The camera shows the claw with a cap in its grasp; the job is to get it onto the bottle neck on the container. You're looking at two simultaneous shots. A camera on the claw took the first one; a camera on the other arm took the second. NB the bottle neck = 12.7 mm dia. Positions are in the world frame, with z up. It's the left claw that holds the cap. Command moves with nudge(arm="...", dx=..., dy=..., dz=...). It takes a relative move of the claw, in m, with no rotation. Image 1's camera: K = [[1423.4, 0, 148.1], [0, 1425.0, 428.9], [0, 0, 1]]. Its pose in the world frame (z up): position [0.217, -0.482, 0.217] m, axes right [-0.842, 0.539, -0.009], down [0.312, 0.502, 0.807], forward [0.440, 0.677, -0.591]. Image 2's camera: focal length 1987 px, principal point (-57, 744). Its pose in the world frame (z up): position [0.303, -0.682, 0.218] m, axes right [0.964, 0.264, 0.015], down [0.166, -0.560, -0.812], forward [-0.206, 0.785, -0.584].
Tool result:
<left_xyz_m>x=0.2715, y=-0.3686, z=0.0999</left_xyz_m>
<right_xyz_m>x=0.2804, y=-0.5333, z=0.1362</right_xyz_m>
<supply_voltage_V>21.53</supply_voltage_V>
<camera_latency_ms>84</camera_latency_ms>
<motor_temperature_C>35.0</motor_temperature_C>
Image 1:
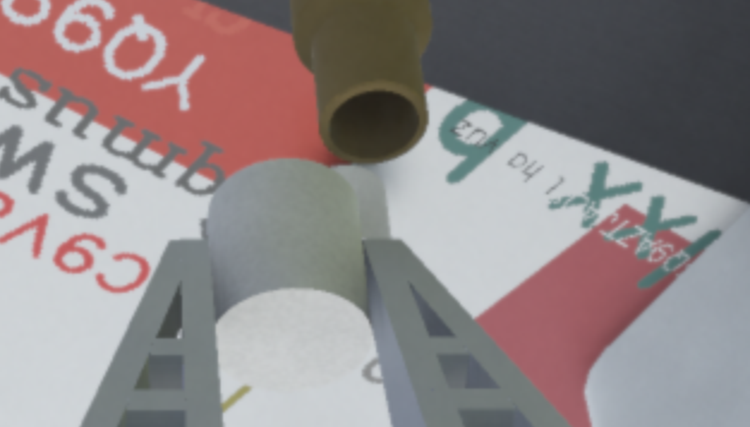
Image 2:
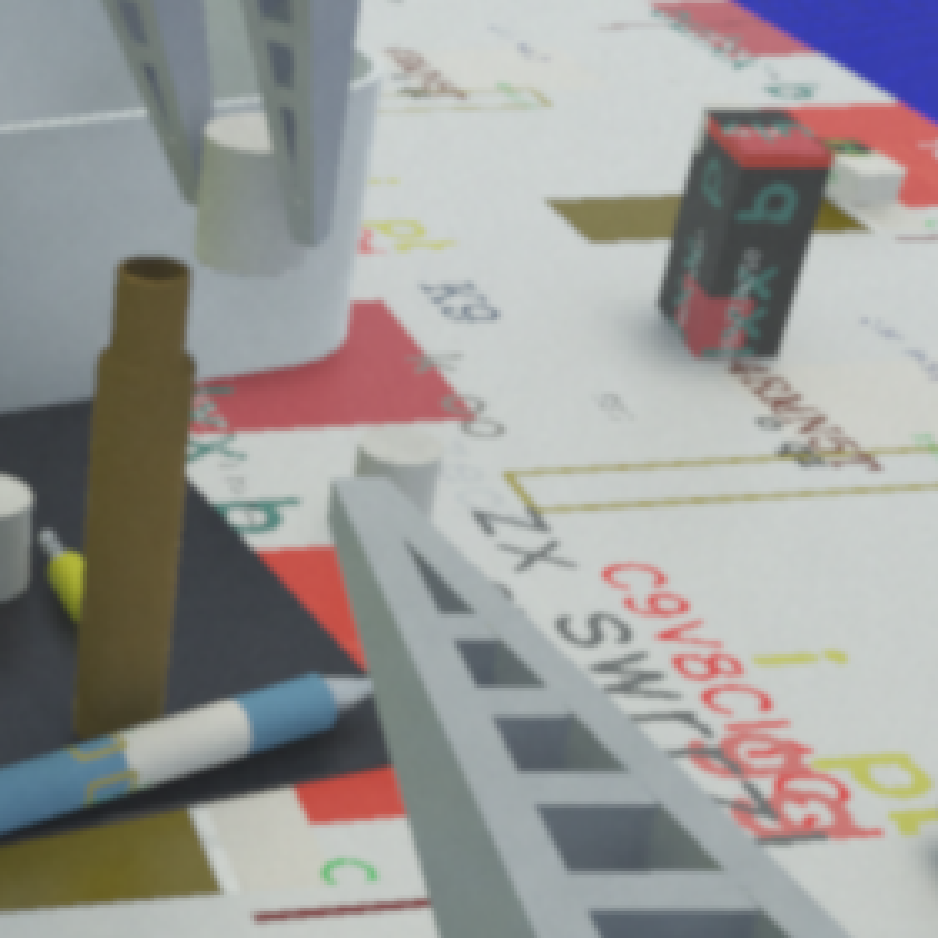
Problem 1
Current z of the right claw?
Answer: 0.1362 m
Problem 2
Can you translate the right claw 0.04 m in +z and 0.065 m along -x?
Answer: nudge(arm="right", dx=-0.0650, dy=0.0000, dz=0.0400)
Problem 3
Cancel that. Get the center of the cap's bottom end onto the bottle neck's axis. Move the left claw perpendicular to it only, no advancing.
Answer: nudge(arm="left", dx=-0.0147, dy=-0.0050, dz=0.0000)
